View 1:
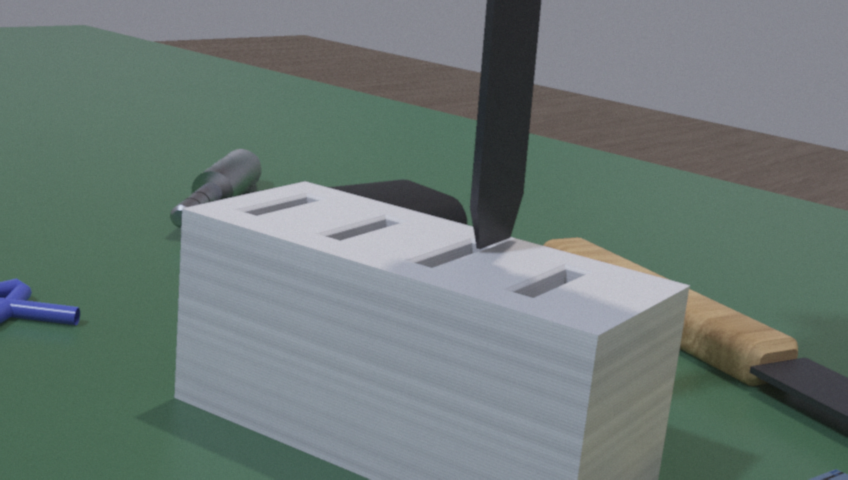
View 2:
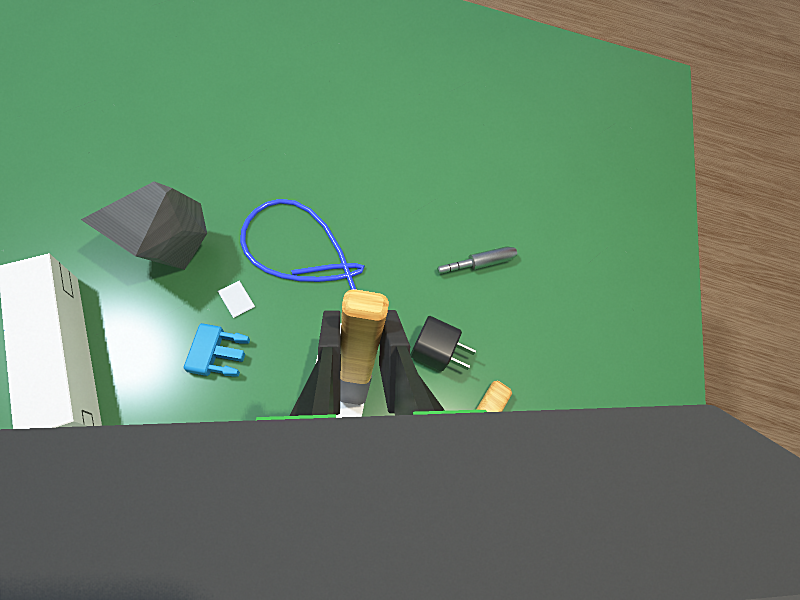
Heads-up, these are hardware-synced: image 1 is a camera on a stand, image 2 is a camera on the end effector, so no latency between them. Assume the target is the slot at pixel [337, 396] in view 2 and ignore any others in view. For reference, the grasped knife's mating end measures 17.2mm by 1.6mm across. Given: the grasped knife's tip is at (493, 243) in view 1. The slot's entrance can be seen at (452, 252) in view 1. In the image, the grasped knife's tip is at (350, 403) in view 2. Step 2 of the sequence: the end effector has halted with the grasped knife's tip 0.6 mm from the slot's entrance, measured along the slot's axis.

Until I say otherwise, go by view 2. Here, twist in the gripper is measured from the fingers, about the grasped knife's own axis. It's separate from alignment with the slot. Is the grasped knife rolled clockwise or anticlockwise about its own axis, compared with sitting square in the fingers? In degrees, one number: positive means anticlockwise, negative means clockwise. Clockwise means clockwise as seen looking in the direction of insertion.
-10.1
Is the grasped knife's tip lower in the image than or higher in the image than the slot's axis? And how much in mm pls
4.3 mm lower
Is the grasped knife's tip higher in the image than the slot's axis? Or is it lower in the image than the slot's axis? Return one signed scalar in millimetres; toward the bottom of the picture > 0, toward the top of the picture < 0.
4.3
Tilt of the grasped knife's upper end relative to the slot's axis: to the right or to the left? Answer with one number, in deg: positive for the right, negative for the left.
0.7
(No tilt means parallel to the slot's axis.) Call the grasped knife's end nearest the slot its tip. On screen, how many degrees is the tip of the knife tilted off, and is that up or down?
1.9°, down
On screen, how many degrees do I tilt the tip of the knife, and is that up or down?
1.9°, up
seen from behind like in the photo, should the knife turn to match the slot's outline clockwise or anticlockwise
clockwise
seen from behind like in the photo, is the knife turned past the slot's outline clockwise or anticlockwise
anticlockwise
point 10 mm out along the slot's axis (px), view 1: (458, 197)
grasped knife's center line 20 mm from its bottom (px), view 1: (503, 134)
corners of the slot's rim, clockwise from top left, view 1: (410, 260), (472, 239), (491, 244), (430, 266)
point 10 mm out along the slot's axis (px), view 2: (337, 392)
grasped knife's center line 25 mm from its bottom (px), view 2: (352, 392)
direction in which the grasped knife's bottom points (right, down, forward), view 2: [-0.13, 0.45, 0.89]
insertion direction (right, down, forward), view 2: [-0.12, 0.42, 0.90]
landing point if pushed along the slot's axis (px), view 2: (350, 403)
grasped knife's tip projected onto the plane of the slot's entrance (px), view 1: (493, 246)
